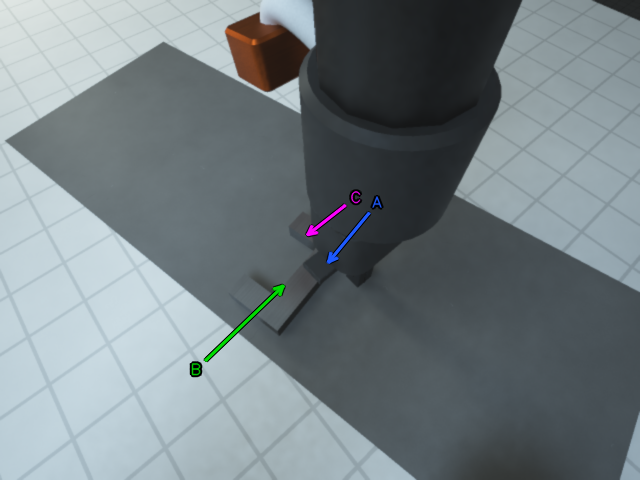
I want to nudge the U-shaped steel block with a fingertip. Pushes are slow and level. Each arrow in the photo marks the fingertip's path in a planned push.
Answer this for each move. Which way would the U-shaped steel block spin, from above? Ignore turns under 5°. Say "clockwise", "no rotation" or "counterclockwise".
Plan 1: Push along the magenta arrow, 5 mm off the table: counterclockwise
